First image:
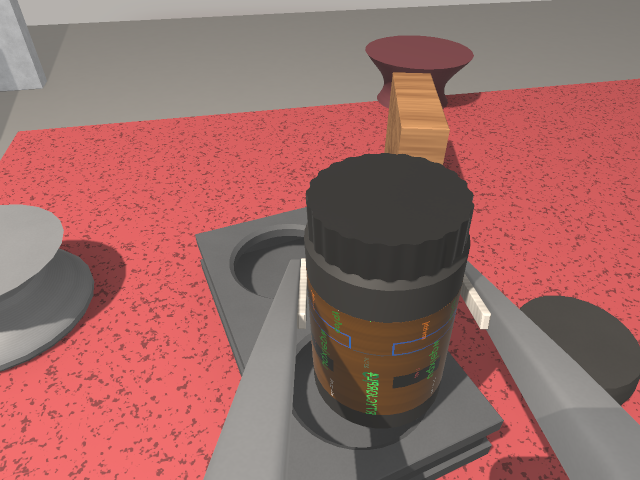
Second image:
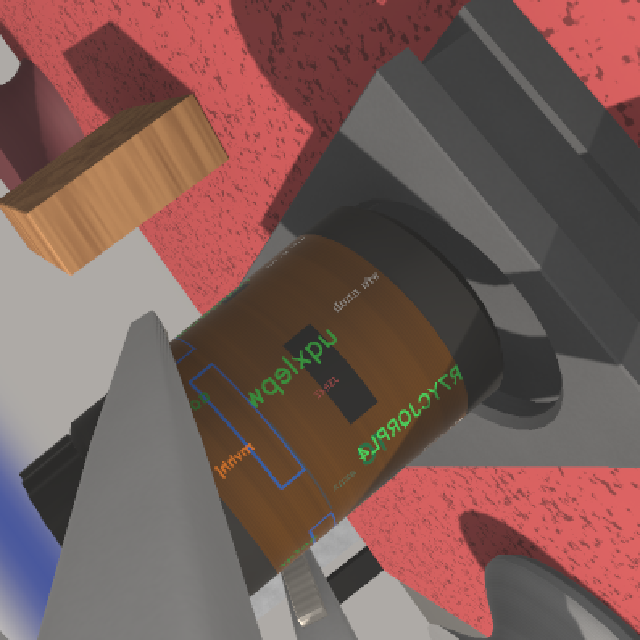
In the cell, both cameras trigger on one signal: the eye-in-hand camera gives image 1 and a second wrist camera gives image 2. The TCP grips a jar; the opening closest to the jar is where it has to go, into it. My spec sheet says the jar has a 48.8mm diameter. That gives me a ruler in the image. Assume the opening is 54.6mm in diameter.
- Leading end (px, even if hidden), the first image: (376, 372)
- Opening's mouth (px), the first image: (356, 377)
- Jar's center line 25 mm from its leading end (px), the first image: (379, 331)
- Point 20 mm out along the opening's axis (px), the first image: (359, 346)
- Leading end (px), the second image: (411, 297)
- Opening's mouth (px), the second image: (440, 317)
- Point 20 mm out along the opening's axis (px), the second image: (365, 375)
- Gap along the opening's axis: 3.4 mm
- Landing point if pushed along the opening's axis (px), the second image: (424, 288)
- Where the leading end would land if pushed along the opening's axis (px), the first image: (375, 377)
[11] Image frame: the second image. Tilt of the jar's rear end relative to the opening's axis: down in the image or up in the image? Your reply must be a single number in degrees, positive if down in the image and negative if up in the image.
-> 2.1
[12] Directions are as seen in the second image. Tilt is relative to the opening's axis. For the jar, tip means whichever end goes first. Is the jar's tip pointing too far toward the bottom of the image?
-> No
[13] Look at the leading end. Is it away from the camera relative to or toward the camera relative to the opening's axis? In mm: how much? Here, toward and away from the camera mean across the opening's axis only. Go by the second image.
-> 3.5 mm toward
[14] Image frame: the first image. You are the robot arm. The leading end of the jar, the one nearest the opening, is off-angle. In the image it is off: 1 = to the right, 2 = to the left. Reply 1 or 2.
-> 1
